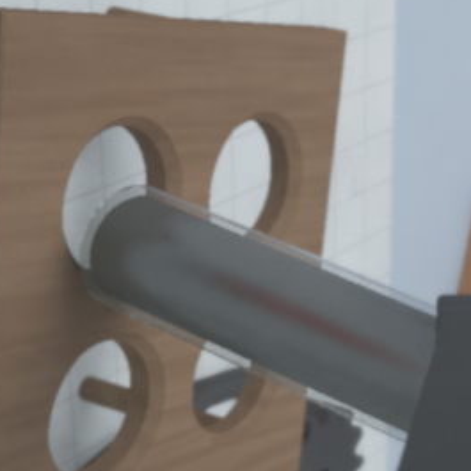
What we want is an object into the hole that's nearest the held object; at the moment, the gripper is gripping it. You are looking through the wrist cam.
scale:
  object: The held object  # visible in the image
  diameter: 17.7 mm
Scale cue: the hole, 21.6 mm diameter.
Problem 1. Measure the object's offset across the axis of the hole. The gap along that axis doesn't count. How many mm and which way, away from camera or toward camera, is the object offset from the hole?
1.7 mm toward the camera.
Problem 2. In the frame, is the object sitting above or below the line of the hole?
Below
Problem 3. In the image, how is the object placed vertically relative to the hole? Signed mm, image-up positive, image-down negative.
-5.5 mm
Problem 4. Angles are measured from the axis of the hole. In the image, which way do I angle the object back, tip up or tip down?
Tip down
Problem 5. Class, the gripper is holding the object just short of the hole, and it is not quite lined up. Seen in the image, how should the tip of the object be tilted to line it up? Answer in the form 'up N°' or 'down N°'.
down 7°
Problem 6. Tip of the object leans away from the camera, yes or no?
Yes
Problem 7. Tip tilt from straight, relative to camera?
2° away from the camera.
